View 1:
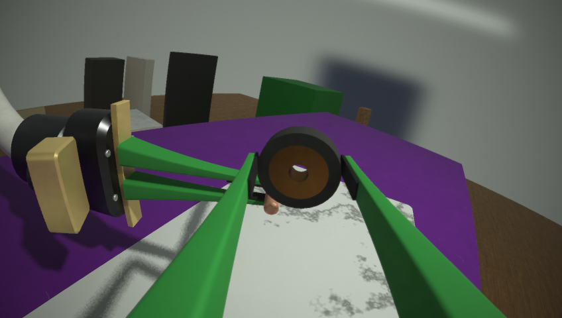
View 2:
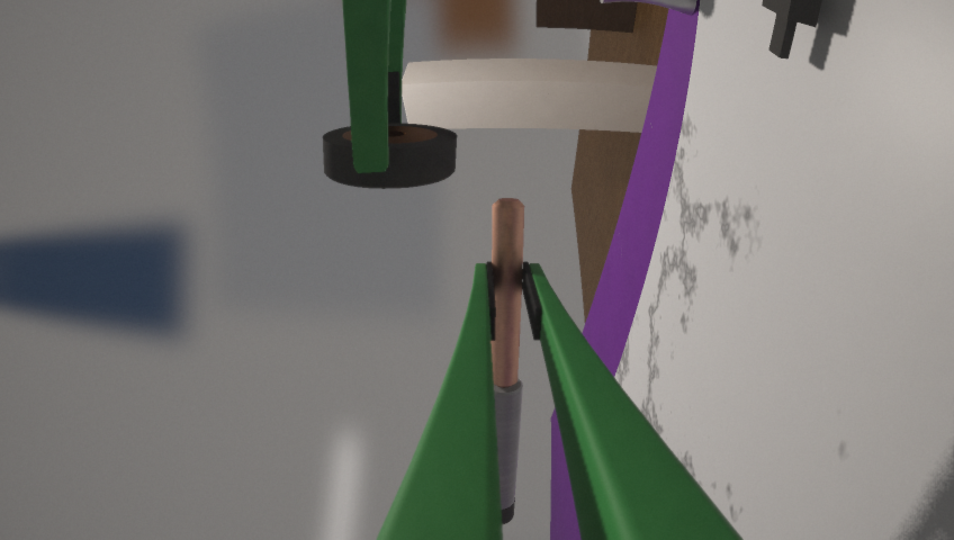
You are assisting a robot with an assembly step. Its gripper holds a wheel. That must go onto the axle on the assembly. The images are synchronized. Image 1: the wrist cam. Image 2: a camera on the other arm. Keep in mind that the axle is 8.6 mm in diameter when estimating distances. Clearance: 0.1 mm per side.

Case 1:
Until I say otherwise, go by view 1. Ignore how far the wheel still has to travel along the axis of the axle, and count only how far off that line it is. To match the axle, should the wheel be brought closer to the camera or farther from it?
Farther

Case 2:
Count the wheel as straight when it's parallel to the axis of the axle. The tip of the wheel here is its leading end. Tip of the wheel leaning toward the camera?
Yes

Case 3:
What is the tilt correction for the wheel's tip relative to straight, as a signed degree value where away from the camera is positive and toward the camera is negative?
+2°

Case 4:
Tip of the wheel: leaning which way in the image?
Right

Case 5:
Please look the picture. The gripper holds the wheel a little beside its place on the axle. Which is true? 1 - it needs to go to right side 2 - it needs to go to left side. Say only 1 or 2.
2

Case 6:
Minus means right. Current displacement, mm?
-16 mm
